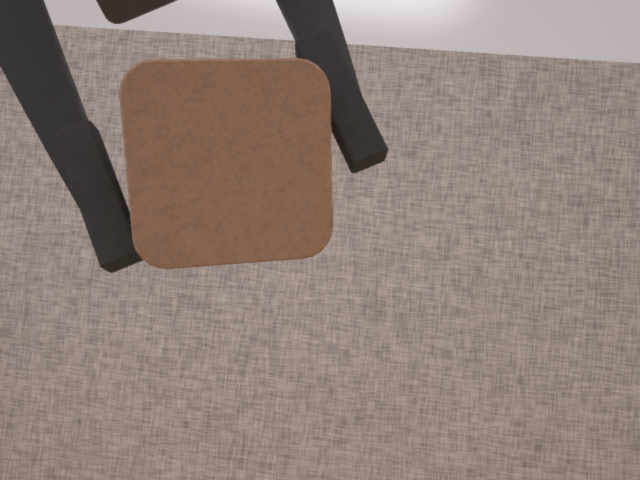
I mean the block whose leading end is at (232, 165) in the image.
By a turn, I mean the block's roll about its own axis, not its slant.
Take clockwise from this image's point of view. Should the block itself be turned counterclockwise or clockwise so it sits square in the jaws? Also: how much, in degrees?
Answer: Counterclockwise, 19 degrees
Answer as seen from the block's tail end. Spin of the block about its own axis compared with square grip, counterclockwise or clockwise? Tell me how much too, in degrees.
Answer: Counterclockwise, 19 degrees
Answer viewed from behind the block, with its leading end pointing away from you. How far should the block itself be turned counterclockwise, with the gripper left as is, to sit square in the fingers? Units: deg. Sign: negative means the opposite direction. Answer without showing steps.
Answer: -19
